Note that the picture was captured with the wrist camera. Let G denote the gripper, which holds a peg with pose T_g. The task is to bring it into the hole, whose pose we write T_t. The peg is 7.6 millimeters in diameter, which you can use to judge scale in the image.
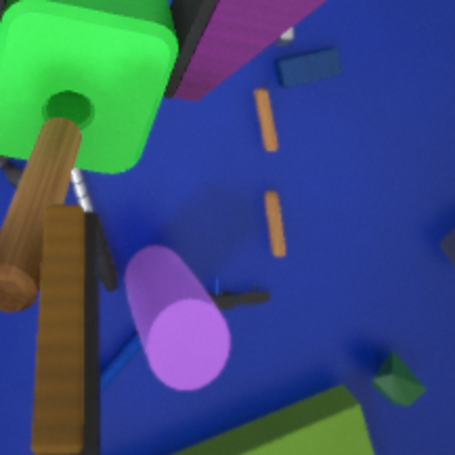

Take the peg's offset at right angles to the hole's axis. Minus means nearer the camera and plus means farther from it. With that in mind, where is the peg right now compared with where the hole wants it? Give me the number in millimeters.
+3.9 mm

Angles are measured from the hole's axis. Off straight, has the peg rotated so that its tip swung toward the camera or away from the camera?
Away from the camera

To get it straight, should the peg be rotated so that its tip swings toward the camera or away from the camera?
Toward the camera

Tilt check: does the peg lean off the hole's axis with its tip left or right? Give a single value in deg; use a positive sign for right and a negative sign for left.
+9

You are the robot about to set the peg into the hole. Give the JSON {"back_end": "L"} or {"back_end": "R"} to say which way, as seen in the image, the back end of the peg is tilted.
{"back_end": "L"}

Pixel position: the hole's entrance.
(68, 111)

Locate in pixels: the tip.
(62, 132)

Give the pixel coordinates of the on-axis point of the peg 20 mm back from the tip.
(34, 212)

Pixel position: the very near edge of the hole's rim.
(69, 93)

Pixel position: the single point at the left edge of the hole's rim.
(45, 110)

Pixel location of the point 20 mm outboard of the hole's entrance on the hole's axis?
(62, 203)

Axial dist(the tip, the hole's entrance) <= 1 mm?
Yes

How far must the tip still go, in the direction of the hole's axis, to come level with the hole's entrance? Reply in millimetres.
1.0 mm

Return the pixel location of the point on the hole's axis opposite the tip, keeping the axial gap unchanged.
(68, 115)

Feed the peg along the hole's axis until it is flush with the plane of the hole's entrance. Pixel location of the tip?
(62, 128)

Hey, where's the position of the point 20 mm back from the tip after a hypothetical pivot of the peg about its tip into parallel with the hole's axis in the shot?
(55, 226)
